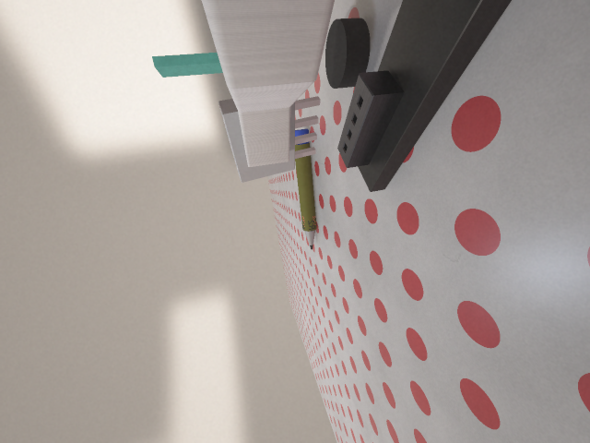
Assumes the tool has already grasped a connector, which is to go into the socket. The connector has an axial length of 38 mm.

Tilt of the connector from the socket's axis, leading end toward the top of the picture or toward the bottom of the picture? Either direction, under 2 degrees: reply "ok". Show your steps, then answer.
Leading end at (316,128)
30 mm back along its center line: (249,142)
If it were straight, that would be at (248,136)
The difference has a component of 6.5 px toward the bottom of the picture
At about 2.58 px/mm, that's 6.5 / 2.58 = 2.5 mm
Its rear end leans asin(2.5 / 30) = 5° that way, so its leading end points toward the top of the picture
=> up

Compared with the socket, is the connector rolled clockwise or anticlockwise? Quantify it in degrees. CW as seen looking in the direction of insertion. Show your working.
Across its leading end, its midline runs from (314,152) to (319,97)
Matched to the socket, that would run from (313,150) to (320,99)
So it's rolled about 6° anticlockwise
=> 6 degrees anticlockwise

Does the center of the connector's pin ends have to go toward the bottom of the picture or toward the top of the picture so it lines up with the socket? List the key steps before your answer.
Leading end at (316,128), socket at (351,127)
Gap along the axis ≈ 15.6 mm
Pushed straight in, it lands at (349,123)
Its miss has a component of 3.3 px toward the top of the picture
Scale that way ≈ 2.41 px/mm
Offset = 3.3 / 2.41 = 1.4 mm
=> down
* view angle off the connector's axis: 69 degrees
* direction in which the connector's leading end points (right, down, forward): [0.94, -0.28, 0.19]
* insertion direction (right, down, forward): [0.97, -0.18, 0.16]
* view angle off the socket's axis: 65 degrees
